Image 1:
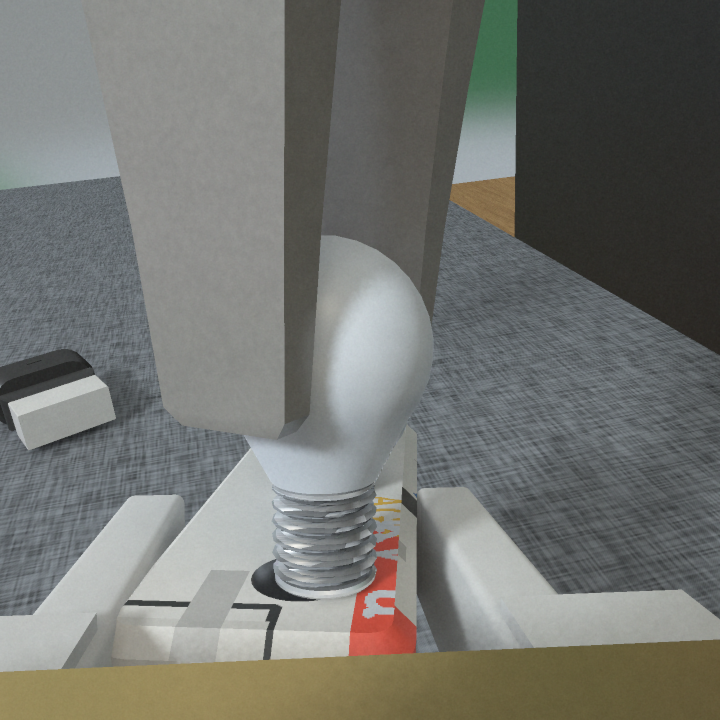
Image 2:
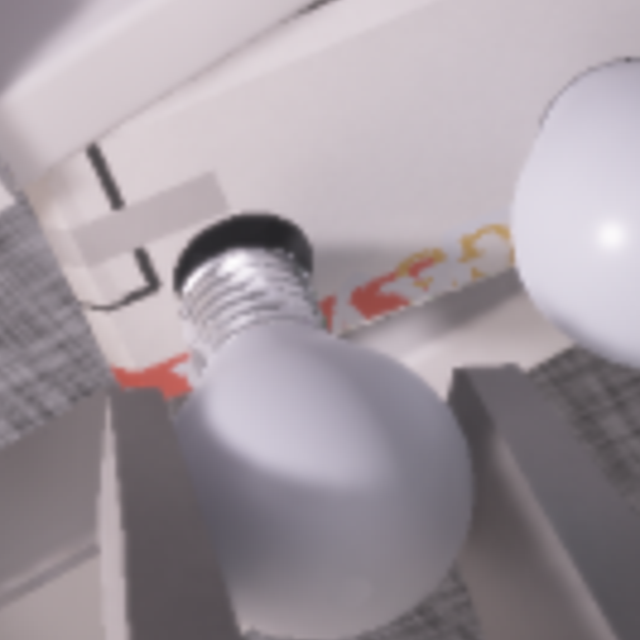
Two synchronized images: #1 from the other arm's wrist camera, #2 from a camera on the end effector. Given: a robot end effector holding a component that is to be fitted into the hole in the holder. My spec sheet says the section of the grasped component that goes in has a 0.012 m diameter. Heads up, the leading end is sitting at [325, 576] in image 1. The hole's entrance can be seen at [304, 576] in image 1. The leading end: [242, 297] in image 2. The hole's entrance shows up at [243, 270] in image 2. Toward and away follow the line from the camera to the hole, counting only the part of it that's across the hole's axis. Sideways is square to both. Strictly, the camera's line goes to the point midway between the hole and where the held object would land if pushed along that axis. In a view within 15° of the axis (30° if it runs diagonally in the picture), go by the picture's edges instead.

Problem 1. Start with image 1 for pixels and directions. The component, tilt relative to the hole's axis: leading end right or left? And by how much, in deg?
0 degrees
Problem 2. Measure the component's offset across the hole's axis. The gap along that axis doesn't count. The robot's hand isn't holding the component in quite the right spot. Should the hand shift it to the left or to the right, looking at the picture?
It should shift it to the left.
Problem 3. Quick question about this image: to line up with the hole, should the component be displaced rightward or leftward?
It should be displaced leftward.
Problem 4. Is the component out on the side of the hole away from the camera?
No
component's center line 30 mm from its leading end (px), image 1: [321, 316]
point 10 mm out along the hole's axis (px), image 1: [303, 493]
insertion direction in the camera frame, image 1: [0.01, 0.99, 0.15]
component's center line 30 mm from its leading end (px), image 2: [321, 517]
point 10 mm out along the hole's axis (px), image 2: [267, 337]
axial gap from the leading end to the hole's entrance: 0 mm
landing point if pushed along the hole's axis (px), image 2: [241, 295]
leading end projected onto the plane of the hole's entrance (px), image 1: [325, 580]
